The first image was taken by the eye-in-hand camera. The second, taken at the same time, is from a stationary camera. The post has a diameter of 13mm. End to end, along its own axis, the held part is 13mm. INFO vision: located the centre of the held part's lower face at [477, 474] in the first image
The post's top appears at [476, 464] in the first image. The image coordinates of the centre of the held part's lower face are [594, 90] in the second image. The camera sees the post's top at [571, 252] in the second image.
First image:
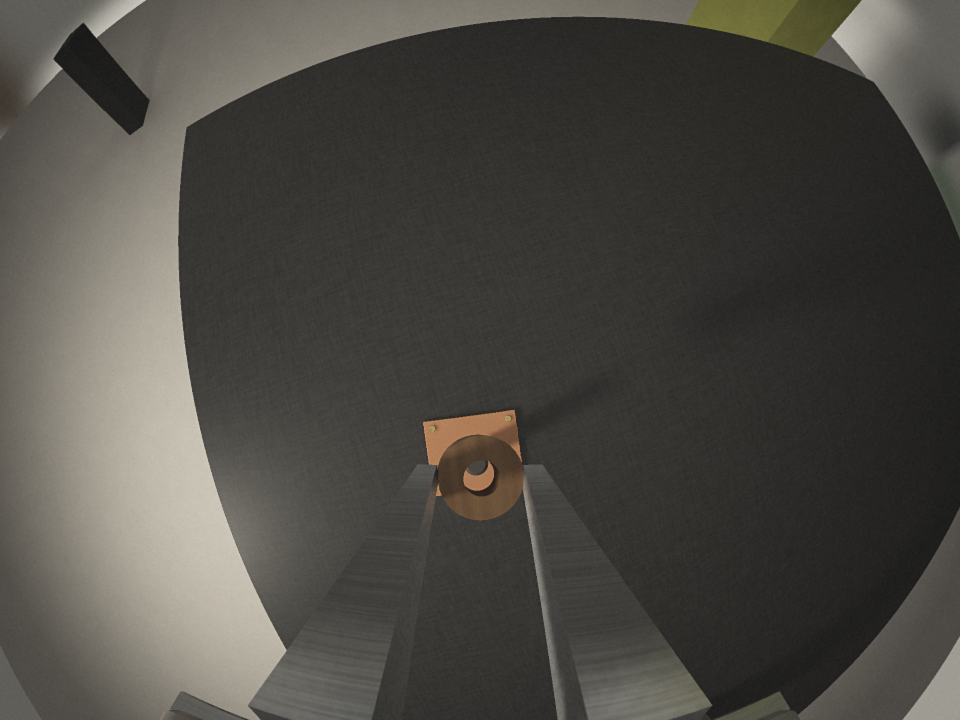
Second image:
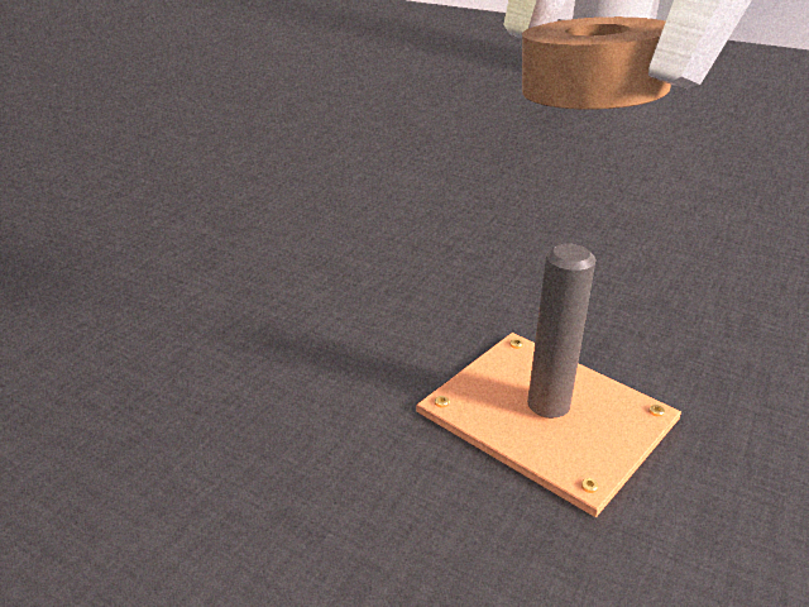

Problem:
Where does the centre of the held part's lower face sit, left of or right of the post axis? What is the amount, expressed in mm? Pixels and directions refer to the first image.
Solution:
0.5 mm left

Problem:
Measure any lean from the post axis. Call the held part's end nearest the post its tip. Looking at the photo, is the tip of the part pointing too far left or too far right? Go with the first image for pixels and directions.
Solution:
It's pointing too far left.

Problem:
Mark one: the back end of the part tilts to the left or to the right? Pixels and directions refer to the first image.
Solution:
right

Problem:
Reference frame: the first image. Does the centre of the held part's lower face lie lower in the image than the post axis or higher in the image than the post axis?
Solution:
Higher

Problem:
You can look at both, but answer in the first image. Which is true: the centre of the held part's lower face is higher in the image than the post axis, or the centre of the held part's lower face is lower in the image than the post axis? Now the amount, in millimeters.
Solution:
1.5 mm higher

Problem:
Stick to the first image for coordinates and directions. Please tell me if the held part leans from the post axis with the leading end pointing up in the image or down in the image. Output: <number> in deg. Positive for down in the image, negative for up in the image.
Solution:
1

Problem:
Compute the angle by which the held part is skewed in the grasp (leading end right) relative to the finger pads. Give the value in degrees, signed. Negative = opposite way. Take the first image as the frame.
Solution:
-8
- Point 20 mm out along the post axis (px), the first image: [477, 469]
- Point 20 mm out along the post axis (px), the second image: [582, 182]
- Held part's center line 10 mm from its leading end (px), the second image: [596, 45]
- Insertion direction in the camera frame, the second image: [-0.01, 0.84, 0.55]
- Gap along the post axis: 43.6 mm
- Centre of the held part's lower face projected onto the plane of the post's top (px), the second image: [569, 254]
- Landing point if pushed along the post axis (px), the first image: [475, 461]
